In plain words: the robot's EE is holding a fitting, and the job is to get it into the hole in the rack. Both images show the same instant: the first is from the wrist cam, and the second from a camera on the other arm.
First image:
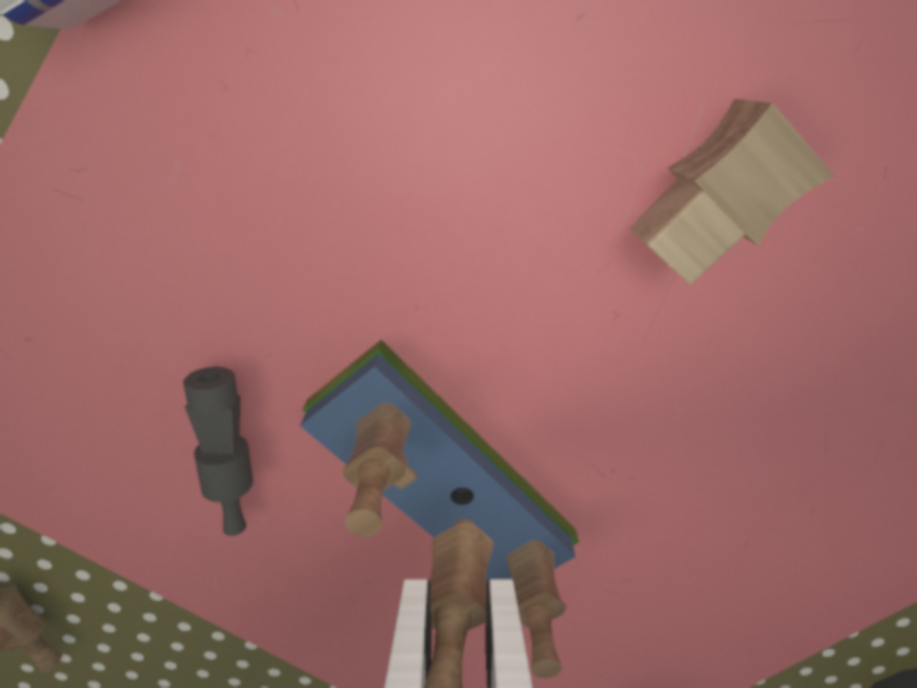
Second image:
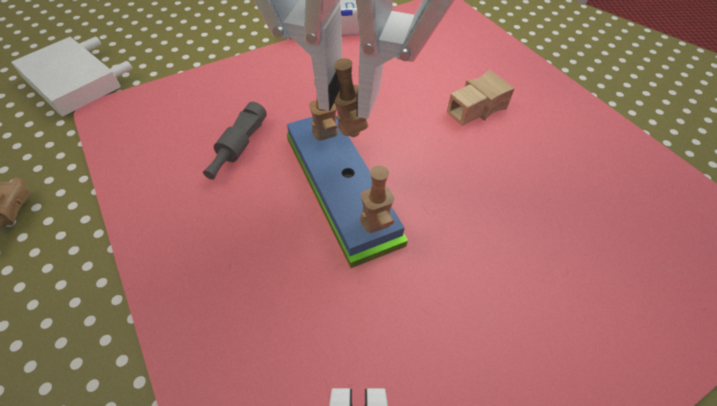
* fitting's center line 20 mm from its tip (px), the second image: (349, 105)
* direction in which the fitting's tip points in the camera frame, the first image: [0.11, -0.50, 0.86]
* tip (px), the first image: (464, 527)
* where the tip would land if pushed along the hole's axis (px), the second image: (353, 161)

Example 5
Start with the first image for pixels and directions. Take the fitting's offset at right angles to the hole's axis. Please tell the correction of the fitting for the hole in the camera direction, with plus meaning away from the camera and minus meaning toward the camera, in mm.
+10 mm

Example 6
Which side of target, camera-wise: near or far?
Near.
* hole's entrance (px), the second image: (348, 172)

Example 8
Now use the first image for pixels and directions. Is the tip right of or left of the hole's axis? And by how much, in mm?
1 mm right
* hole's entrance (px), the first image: (462, 496)
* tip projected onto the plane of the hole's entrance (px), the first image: (464, 472)

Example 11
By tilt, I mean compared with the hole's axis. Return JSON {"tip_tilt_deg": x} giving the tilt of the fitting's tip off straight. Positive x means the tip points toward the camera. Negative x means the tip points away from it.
{"tip_tilt_deg": 3}

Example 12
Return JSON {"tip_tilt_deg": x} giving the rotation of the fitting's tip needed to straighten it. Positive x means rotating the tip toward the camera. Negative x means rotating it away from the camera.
{"tip_tilt_deg": -3}
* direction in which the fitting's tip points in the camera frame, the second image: [0.11, 0.58, 0.81]
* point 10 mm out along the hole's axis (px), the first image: (462, 519)

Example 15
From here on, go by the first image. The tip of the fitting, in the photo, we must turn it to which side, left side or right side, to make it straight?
left

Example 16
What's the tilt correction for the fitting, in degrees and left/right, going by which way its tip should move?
7° left
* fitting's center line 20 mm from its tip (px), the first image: (456, 590)
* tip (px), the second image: (354, 133)
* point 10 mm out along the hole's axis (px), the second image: (348, 161)
